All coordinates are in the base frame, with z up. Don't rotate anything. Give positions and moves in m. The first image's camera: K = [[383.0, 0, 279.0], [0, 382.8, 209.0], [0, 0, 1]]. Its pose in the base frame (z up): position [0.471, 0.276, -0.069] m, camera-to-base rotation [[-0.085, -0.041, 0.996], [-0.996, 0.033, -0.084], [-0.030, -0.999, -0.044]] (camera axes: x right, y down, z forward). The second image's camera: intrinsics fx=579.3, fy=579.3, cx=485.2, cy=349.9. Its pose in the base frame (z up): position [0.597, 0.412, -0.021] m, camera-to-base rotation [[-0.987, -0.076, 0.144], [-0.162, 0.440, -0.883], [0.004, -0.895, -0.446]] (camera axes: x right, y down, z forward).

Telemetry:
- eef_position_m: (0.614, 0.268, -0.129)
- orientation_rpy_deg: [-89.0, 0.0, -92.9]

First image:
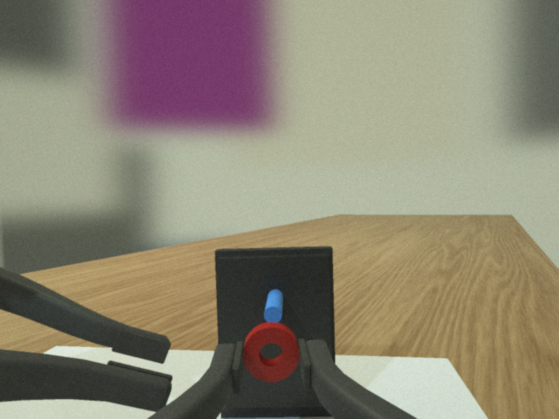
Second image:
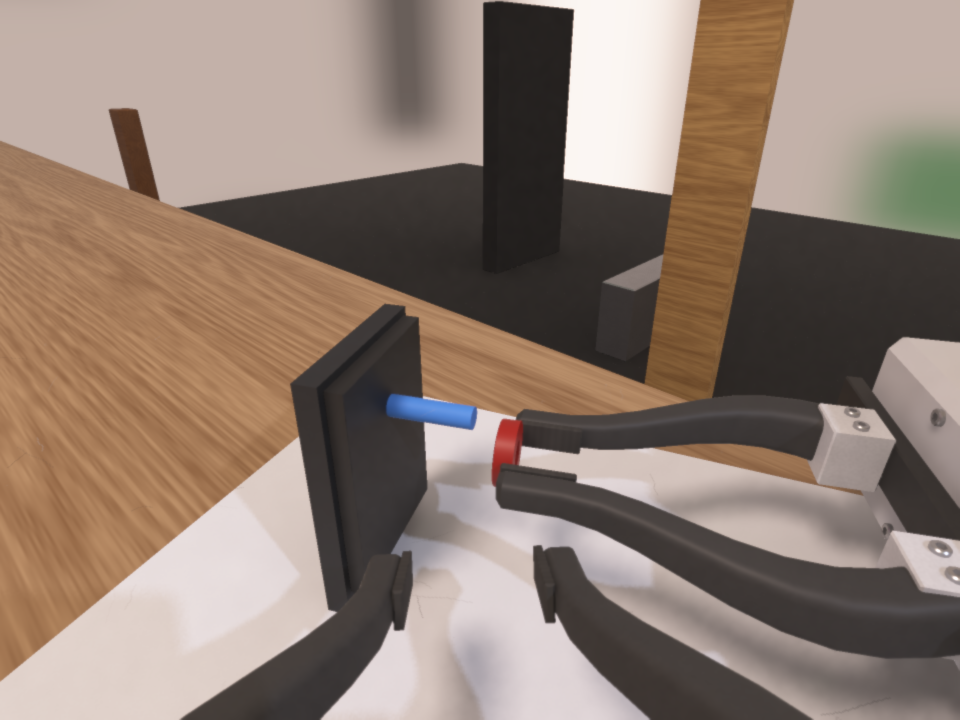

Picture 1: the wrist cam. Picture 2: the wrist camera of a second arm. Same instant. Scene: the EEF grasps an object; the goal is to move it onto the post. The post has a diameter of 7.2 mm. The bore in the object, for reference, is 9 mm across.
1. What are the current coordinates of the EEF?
(0.614, 0.268, -0.129)
